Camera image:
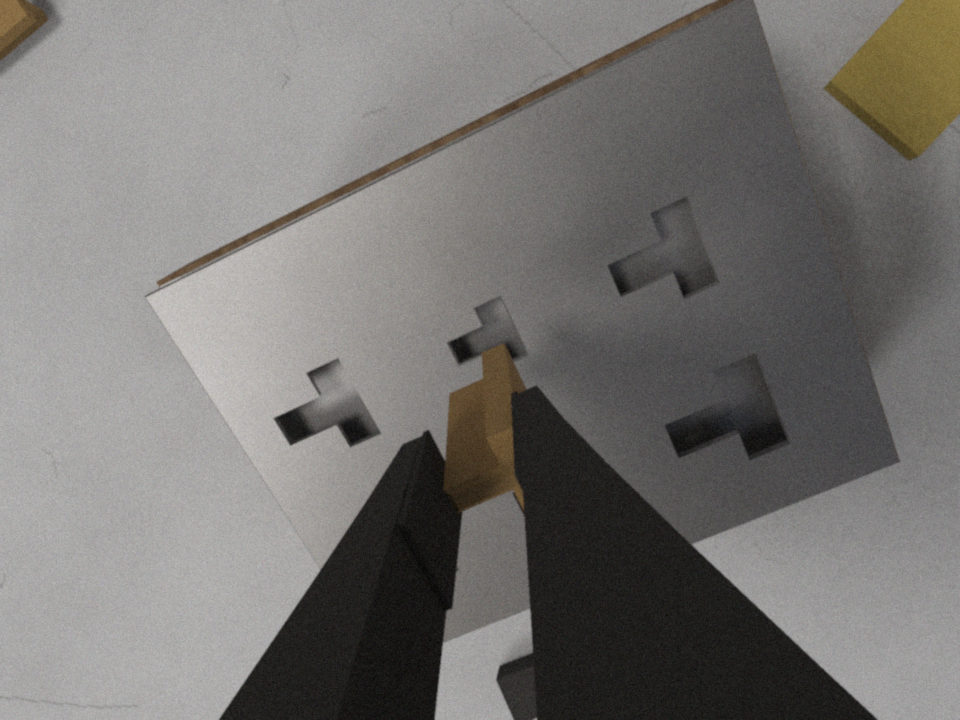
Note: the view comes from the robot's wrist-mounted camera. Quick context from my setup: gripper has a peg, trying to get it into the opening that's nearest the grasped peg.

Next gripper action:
It's lined up and straight, so push it straight in.
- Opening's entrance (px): (483, 340)
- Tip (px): (486, 386)
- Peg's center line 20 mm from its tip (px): (489, 433)
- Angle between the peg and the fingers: 4.6°
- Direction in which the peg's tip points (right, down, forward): [-0.02, -0.33, 0.94]
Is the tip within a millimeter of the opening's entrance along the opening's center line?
No
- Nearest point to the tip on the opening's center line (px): (485, 385)
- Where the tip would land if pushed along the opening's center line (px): (484, 341)
